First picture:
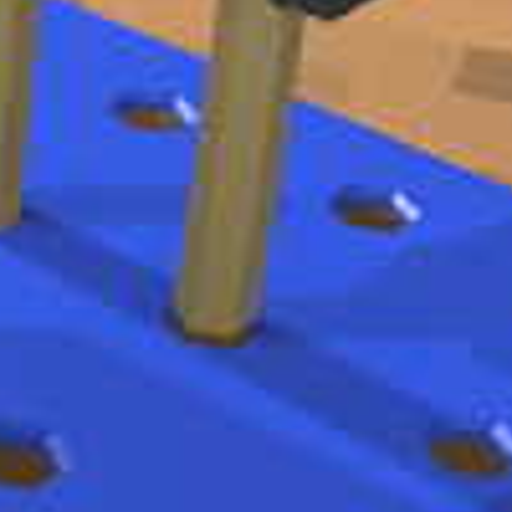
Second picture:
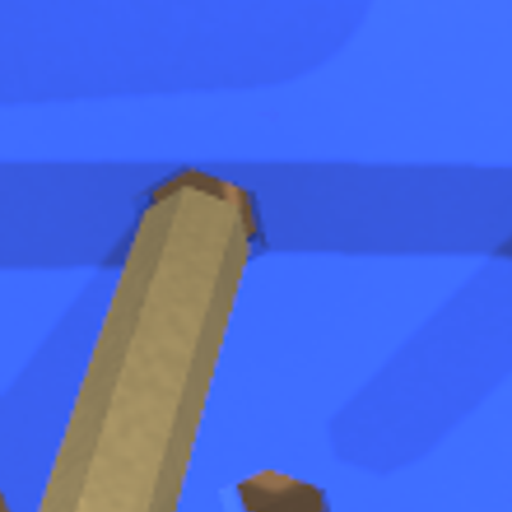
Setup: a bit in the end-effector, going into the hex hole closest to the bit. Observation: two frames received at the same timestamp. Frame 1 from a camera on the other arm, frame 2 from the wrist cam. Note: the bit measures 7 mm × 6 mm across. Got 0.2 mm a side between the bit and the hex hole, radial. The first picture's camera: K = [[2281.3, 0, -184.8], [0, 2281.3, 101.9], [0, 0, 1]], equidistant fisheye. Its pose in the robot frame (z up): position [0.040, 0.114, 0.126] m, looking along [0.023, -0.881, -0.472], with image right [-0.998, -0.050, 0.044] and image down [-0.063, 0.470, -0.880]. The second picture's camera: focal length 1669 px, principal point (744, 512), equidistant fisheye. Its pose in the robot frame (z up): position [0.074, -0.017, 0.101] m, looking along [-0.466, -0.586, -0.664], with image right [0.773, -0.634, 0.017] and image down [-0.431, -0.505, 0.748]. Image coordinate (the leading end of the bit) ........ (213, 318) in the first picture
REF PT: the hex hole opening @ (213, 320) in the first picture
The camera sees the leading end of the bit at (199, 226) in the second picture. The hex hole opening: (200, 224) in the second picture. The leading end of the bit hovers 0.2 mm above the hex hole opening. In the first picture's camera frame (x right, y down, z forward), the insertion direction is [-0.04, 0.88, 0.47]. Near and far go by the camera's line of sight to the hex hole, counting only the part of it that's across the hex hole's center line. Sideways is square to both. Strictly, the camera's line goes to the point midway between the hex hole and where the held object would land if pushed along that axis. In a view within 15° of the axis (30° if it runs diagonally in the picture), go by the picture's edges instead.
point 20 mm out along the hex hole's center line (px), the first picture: (246, 109)
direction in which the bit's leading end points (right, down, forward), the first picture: [-0.05, 0.88, 0.47]
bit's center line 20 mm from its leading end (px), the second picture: (121, 466)
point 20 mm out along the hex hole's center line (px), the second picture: (121, 461)
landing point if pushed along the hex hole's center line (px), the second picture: (199, 224)
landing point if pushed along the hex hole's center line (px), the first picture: (213, 320)

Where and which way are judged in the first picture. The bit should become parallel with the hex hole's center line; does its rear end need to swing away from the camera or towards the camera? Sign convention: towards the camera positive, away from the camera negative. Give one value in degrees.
0.4

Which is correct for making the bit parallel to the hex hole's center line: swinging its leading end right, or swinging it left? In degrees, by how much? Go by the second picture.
right, 0.2°

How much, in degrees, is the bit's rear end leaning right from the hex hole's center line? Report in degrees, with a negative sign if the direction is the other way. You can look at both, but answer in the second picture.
0.2
